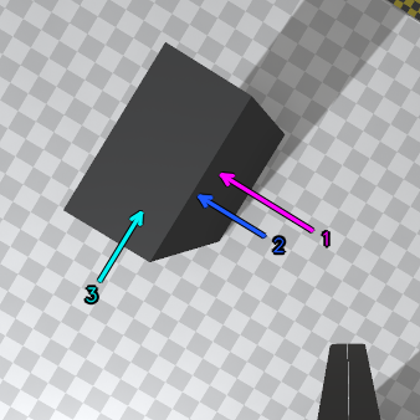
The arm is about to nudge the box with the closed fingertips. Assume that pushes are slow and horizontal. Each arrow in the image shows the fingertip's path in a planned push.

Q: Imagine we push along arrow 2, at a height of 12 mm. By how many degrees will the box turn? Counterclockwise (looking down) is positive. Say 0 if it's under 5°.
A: -28
